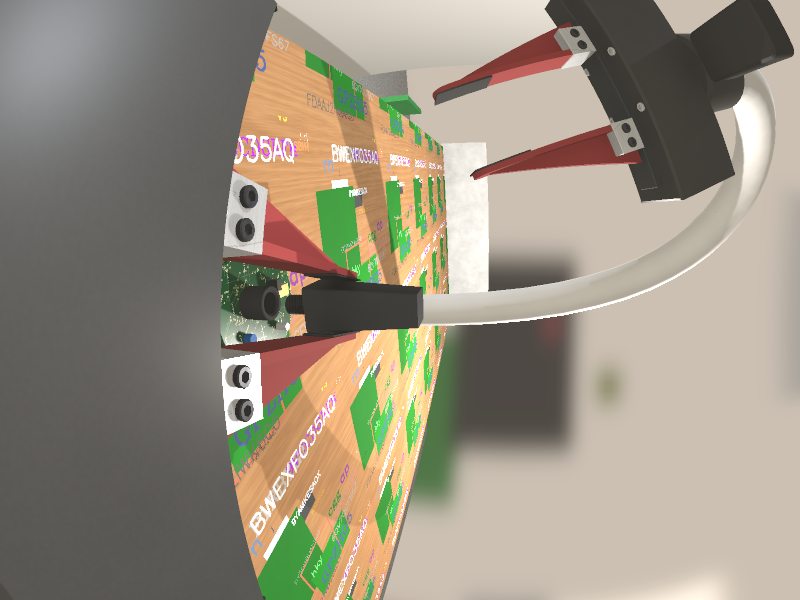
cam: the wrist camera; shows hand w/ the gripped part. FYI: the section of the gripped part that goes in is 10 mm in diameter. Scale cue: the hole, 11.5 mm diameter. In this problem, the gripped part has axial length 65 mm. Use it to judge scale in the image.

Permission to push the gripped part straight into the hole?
Yes. It's lined up and straight, so push it straight in.
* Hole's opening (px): (271, 303)
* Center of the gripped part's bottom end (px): (289, 304)
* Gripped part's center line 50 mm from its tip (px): (386, 306)
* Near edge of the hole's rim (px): (265, 303)
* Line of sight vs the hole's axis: 54°
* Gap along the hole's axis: 11.3 mm
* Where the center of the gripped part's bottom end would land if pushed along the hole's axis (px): (271, 304)
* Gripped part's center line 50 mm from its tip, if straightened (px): (386, 306)
